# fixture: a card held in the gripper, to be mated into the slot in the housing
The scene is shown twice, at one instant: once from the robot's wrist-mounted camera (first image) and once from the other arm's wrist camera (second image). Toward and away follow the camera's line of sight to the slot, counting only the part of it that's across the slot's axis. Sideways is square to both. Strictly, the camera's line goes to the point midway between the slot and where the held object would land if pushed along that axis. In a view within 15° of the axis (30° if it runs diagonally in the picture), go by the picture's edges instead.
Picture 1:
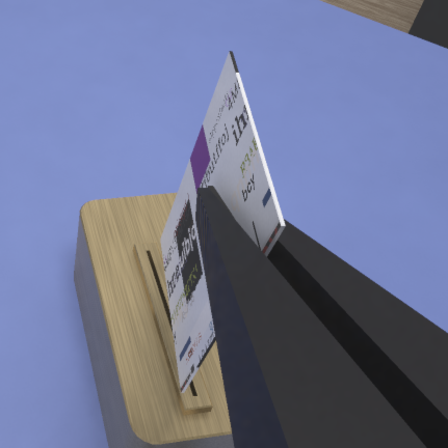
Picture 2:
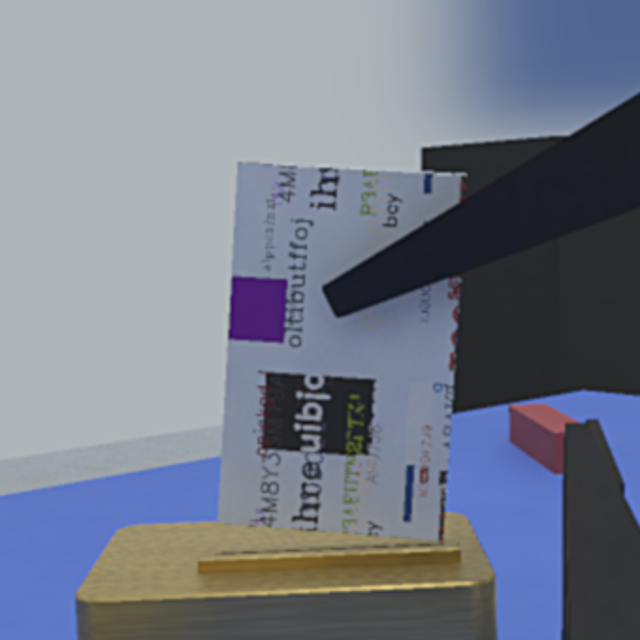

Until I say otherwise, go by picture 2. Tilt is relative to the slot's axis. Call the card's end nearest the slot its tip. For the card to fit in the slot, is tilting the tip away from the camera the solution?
Yes
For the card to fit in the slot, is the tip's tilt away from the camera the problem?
No
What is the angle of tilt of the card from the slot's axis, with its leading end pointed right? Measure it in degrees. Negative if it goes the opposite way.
-5
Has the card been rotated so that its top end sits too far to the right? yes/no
yes
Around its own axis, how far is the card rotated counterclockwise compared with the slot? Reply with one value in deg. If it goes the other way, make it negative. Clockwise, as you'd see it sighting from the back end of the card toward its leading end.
-9
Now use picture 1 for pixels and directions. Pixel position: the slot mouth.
[169, 316]
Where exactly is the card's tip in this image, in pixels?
[170, 309]
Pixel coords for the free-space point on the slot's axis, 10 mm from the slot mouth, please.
[174, 299]
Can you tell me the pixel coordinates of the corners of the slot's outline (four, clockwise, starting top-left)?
[146, 252], [150, 252], [196, 392], [192, 393]
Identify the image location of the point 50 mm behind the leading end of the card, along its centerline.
[211, 219]
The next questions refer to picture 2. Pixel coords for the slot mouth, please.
[329, 549]
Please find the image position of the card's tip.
[329, 531]
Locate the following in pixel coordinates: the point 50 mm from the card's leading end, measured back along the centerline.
[342, 321]
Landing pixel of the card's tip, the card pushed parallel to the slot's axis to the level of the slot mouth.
[330, 549]
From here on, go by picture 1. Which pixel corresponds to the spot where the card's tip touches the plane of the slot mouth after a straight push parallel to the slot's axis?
[168, 316]
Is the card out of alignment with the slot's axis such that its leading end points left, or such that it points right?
Left
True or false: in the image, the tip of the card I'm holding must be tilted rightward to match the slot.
True
